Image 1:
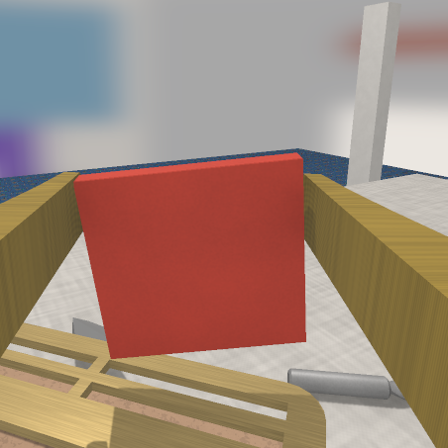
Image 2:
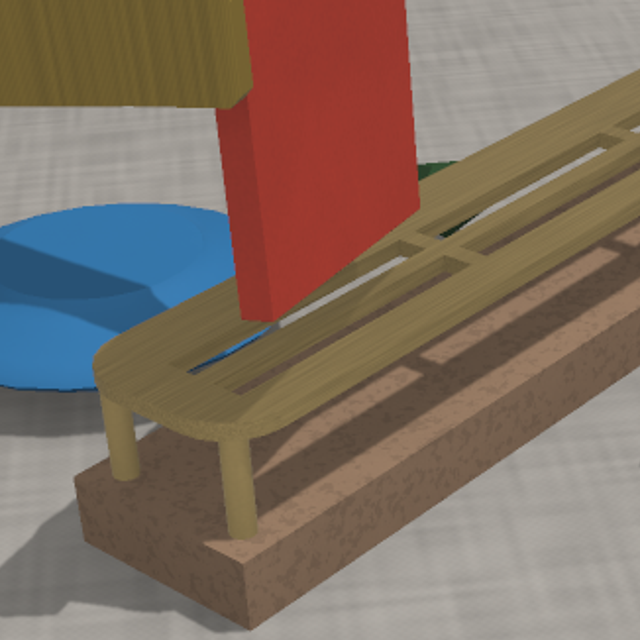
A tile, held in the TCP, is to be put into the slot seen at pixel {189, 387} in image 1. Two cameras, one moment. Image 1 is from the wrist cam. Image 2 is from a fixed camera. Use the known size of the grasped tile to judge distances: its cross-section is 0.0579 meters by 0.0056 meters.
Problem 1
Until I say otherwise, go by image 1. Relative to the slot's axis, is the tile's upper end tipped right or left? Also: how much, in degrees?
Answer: left, 6 degrees

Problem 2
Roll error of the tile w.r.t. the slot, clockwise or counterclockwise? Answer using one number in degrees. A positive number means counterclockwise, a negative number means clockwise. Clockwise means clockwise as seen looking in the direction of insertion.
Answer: 18

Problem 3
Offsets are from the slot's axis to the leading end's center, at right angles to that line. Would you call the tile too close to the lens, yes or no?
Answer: No

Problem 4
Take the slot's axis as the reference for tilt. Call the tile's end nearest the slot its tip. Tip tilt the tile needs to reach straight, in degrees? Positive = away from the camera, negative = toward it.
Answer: -5°

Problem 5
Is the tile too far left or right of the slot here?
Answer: right

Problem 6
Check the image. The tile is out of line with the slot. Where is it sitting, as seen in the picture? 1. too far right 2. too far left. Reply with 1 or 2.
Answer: 1
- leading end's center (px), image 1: [207, 344]
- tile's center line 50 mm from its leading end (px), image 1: [189, 190]
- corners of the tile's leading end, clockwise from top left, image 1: [114, 346], [301, 329], [306, 342], [110, 359]
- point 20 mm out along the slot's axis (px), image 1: [189, 329]
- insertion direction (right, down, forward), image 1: [0.00, 0.97, 0.24]
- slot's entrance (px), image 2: [348, 320]
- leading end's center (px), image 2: [337, 260]
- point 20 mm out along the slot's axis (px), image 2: [342, 212]
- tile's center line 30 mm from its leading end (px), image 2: [319, 76]
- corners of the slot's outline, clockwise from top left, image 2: [212, 383], [444, 254], [472, 264], [240, 395]
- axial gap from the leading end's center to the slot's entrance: 14.1 mm
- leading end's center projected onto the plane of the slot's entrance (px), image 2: [342, 336]
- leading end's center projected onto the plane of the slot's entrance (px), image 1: [206, 384]

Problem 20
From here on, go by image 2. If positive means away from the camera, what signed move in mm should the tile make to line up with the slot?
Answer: +5.5 mm

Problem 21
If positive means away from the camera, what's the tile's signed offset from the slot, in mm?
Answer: -5.5 mm
